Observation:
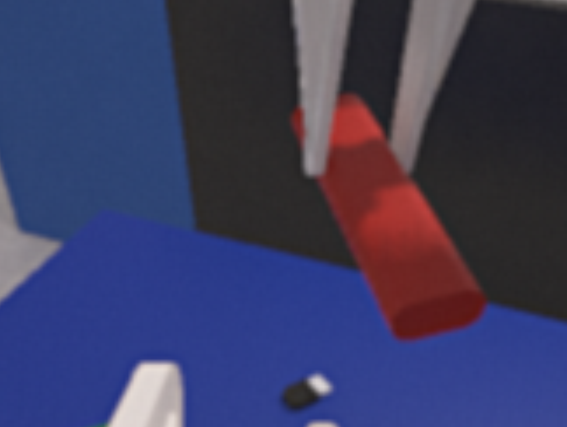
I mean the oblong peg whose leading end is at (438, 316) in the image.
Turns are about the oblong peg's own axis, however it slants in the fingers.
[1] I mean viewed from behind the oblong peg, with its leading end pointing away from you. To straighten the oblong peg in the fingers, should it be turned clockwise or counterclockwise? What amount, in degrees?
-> counterclockwise, 13.1°
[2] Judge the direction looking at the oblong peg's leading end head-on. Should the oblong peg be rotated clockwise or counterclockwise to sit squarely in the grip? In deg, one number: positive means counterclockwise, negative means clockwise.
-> -13.1
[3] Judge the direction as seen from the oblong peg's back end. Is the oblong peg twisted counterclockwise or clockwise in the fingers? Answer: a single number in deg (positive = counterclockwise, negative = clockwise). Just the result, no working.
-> -13.1
